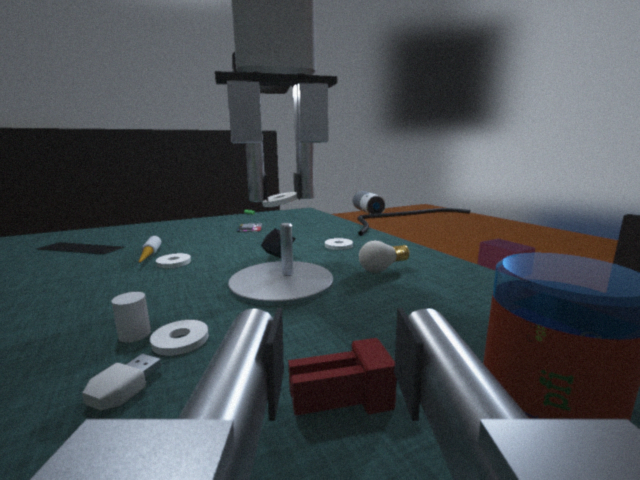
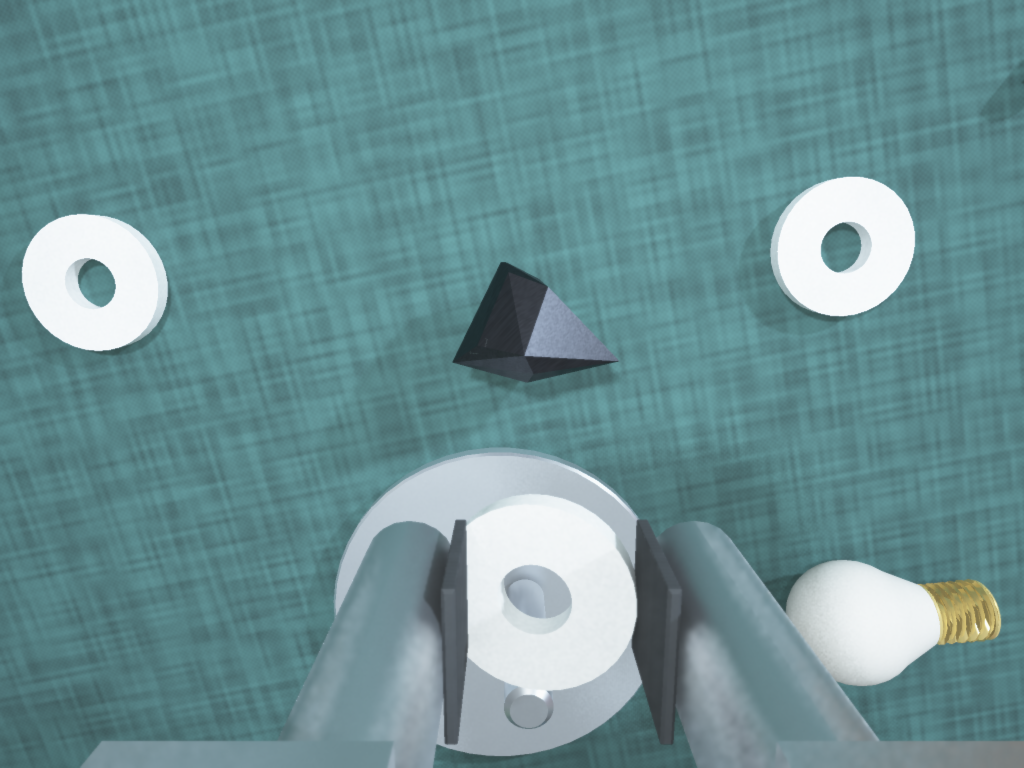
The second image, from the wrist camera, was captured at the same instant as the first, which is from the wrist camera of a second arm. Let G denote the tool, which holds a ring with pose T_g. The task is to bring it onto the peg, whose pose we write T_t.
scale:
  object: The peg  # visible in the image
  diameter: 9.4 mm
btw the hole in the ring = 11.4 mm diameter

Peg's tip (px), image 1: (285, 224)
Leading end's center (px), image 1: (280, 202)
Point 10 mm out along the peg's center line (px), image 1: (285, 211)
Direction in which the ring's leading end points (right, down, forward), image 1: [0.21, 0.93, 0.30]
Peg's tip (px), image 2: (528, 711)
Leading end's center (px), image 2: (539, 585)
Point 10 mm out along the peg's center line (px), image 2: (530, 750)
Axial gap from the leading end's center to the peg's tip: 12.6 mm
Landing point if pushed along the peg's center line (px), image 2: (536, 549)
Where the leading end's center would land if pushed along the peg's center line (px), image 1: (281, 216)
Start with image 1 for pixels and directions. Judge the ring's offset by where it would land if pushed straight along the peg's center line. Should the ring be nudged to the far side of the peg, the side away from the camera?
No
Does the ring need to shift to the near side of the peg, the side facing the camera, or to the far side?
near
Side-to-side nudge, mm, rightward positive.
3.6 mm
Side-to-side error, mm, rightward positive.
-3.6 mm
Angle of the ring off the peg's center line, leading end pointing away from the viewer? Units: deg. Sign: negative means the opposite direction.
1
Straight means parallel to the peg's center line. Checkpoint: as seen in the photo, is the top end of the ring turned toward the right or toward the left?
left
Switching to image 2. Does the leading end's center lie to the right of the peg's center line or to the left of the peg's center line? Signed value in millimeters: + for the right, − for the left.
2.9
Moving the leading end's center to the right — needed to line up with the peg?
No
